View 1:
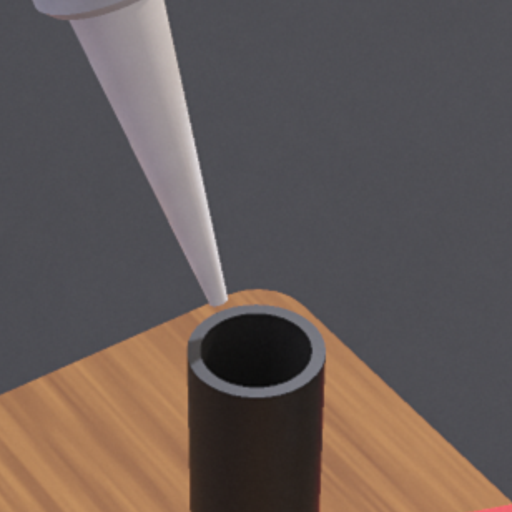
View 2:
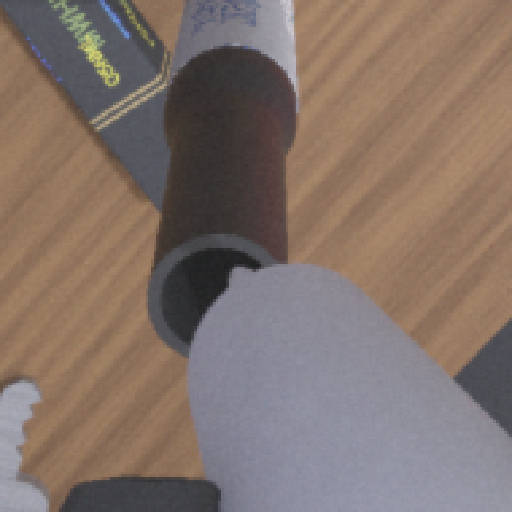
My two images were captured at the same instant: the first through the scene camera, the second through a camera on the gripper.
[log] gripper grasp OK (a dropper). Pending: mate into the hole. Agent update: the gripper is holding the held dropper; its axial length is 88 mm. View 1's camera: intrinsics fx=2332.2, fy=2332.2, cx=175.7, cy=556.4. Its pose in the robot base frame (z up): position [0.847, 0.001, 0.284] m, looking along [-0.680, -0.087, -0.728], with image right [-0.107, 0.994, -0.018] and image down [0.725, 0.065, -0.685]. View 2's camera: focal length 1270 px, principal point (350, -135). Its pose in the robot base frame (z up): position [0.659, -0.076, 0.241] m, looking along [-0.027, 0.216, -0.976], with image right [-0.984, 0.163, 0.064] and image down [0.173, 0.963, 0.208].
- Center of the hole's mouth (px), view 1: (256, 349)
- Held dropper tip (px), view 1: (218, 301)
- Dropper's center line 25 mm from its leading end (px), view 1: (138, 72)
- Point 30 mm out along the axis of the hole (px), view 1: (258, 97)
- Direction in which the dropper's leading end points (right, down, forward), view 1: [0.31, 0.79, 0.53]
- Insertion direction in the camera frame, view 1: [0.02, 0.69, 0.73]
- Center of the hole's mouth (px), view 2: (218, 300)
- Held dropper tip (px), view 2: (239, 276)
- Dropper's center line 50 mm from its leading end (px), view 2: (331, 444)
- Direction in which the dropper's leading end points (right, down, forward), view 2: [-0.18, 0.13, 0.97]
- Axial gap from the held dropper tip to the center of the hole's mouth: 3.5 mm
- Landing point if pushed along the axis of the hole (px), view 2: (240, 257)
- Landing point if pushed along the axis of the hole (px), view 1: (218, 328)
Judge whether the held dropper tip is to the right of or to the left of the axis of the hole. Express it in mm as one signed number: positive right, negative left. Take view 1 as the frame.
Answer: -3.7
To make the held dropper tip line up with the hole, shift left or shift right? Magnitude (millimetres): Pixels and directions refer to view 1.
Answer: Right, 3.7 mm
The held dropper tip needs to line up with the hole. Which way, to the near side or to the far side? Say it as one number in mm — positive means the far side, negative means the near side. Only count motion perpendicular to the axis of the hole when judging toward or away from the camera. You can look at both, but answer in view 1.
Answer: -3.2
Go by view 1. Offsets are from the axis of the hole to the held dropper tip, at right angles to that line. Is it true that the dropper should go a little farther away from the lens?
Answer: No
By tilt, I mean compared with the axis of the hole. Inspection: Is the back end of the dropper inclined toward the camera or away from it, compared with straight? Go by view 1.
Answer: The back end is inclined 12.4° away from the camera.
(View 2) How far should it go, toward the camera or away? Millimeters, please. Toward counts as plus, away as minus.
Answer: -4.5 mm
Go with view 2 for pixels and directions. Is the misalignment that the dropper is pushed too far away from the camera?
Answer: No
